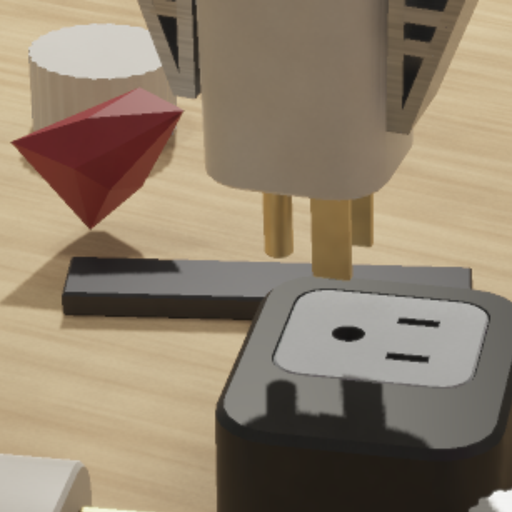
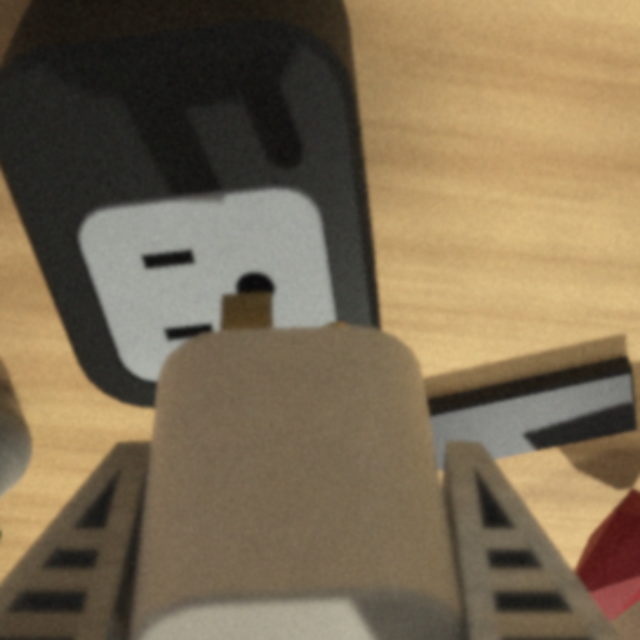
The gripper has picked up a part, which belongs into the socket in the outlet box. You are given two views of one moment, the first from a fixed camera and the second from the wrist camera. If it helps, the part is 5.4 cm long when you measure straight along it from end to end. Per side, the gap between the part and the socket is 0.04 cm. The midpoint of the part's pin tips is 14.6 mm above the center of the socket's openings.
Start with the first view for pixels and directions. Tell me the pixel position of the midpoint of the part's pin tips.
[313, 257]
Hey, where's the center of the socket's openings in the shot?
[382, 336]
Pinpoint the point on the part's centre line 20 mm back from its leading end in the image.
[310, 144]
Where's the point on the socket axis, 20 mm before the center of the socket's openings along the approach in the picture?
[385, 228]
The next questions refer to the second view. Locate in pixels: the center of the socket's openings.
[214, 292]
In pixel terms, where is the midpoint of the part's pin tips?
[290, 335]
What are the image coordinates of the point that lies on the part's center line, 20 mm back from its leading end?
[293, 442]
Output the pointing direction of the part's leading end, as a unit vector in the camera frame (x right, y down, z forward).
[-0.06, -0.73, 0.69]
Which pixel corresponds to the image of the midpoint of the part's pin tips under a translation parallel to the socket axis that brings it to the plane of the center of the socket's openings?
[291, 270]
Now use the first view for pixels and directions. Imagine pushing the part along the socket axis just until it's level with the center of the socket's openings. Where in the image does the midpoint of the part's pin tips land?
[313, 336]
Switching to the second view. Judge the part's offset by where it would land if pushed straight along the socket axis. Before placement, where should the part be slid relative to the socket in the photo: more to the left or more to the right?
It should be slid more to the left.
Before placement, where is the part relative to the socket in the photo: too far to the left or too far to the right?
It's too far to the right.
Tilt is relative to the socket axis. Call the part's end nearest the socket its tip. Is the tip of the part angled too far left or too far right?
Too far left
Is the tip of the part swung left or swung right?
It's swung left.
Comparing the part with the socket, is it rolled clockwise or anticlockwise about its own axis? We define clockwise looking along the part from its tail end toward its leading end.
Clockwise
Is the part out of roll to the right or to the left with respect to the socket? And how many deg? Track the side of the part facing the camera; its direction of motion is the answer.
6.6 deg right
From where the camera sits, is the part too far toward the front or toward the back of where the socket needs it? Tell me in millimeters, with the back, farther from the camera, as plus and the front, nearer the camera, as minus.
-4.9 mm
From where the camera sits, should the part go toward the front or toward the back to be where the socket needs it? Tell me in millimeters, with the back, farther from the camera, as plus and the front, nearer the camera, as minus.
+4.9 mm
